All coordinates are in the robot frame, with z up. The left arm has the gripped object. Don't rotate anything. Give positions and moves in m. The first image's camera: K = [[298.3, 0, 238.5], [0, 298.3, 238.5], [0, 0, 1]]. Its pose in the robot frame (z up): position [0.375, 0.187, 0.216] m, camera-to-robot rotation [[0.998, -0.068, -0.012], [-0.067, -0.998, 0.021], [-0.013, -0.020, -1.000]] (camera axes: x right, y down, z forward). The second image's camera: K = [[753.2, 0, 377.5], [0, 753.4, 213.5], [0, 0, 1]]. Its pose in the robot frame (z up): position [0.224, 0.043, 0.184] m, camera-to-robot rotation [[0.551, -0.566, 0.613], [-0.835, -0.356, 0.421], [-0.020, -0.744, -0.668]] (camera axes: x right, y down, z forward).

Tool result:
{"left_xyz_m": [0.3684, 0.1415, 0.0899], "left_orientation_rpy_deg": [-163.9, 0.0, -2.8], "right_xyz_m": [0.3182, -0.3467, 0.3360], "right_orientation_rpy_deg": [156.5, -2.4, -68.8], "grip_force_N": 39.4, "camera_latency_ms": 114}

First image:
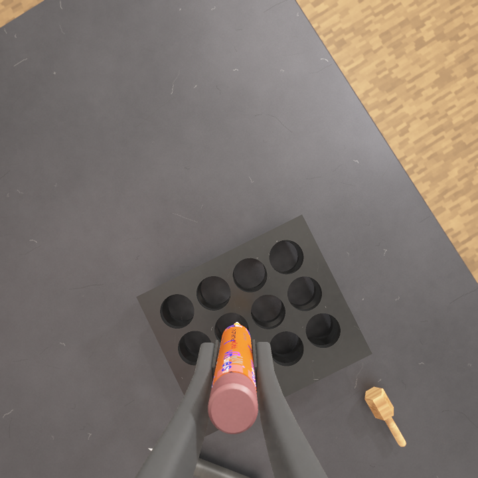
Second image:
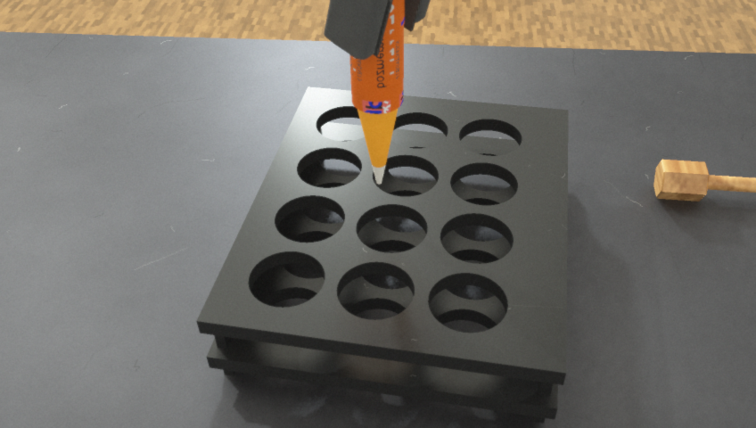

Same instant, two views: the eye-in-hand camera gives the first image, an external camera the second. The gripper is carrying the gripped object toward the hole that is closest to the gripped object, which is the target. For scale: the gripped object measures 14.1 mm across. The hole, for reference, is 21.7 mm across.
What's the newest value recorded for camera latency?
114 ms
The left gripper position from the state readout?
[0.3684, 0.1415, 0.0899]
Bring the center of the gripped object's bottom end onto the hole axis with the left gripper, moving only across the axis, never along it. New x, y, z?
[0.3643, 0.1345, 0.0899]
